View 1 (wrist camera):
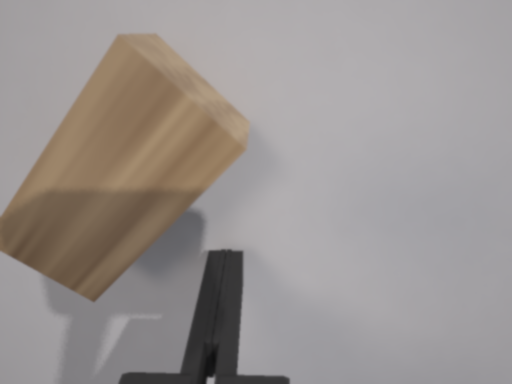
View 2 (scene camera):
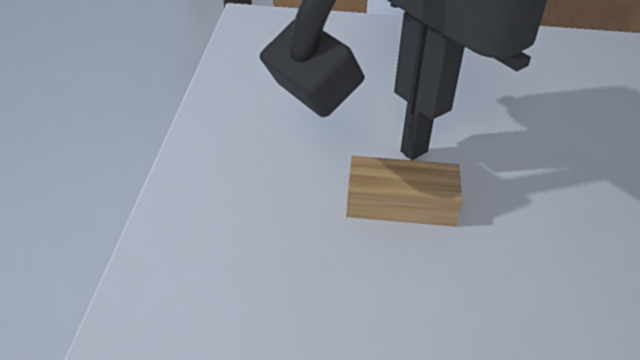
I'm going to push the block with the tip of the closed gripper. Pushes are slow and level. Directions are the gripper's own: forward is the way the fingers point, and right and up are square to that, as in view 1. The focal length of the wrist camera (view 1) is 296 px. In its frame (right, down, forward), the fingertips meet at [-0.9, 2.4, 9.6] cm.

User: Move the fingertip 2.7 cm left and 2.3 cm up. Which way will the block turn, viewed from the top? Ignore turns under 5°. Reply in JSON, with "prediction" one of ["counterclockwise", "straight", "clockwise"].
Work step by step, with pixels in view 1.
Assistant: The push goes from [227, 265] to [132, 202].
In view 1, it goes mostly left.
The center of mass is at [122, 179]. Projected to the push's height, it's at [131, 170].
The push's line passes below the center of mass.
Pushing left, below the center of mass, turns it clockwise.
Answer: {"prediction": "clockwise"}
